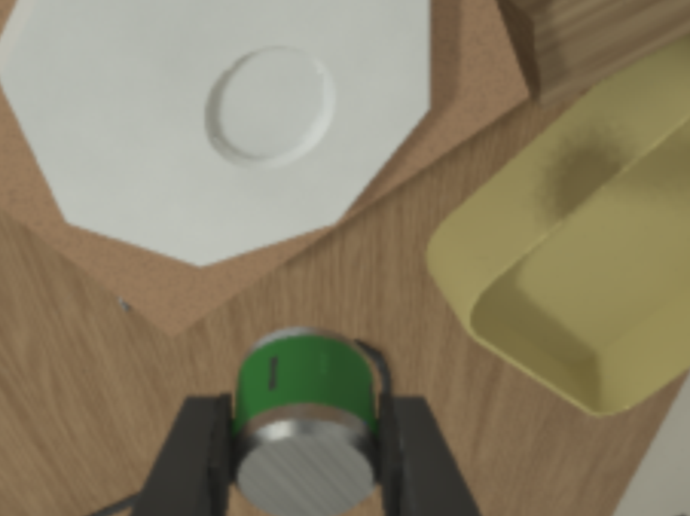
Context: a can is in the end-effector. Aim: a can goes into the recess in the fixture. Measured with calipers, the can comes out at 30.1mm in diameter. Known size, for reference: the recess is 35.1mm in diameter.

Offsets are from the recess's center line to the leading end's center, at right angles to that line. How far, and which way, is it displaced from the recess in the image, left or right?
21.0 mm left

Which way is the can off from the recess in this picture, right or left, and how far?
Left, 21.0 mm

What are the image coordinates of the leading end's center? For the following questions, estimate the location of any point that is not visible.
(305, 372)

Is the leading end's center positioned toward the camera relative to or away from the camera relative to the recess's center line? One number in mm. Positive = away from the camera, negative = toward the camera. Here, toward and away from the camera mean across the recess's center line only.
4.6

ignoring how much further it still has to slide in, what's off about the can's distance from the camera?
it's too far

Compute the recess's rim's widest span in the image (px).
124

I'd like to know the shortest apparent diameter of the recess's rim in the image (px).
103

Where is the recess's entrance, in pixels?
(271, 111)

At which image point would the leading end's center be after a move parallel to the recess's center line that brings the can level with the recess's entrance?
(211, 156)

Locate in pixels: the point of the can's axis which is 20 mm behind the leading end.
(305, 439)

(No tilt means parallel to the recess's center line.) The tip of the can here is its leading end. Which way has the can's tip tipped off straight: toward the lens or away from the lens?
Away from the lens, by 14°.

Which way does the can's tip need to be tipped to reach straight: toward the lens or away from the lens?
Toward the lens, by 14°.

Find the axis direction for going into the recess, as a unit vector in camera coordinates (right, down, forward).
[-0.32, -0.72, 0.61]

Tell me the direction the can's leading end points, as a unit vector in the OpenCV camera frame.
[0.00, -0.66, 0.75]

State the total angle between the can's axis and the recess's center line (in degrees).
20
